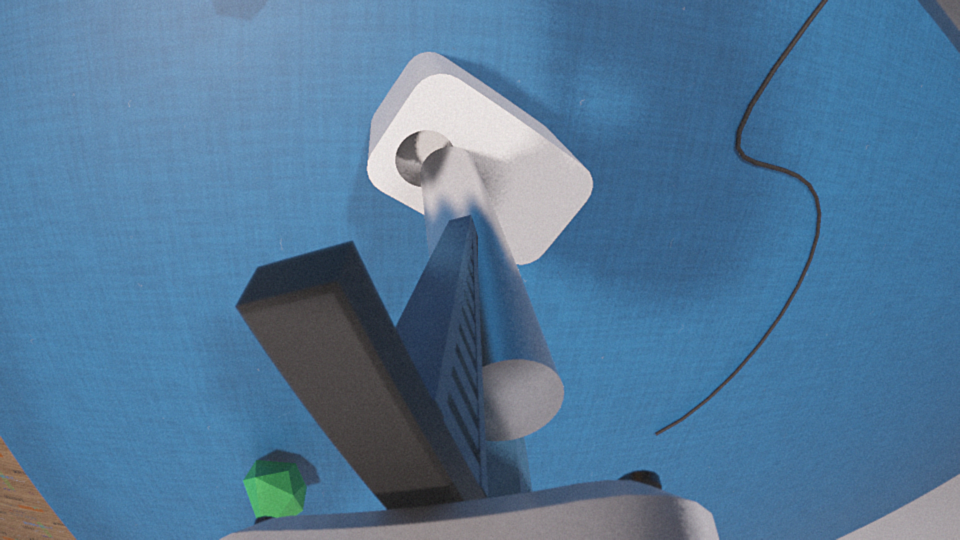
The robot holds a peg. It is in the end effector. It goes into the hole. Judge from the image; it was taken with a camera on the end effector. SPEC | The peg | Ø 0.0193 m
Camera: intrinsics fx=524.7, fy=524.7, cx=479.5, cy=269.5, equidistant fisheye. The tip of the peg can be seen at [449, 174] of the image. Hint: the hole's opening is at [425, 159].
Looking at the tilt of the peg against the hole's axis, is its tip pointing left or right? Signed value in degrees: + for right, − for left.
1
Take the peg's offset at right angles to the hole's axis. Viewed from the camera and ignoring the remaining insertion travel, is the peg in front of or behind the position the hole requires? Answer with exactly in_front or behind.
behind
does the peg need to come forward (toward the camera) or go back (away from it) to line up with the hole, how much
forward, 7 mm
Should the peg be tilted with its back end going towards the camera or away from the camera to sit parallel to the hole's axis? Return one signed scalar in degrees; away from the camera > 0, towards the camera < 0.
1
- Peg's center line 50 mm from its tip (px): [467, 246]
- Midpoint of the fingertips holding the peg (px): [480, 274]
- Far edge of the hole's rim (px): [433, 186]
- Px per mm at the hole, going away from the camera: 2.8
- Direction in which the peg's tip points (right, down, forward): [-0.14, -0.52, 0.84]
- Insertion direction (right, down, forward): [-0.17, -0.52, 0.83]
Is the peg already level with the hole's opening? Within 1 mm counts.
Yes
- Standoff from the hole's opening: 0 mm
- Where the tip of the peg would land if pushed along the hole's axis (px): [448, 173]
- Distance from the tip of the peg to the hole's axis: 9 mm
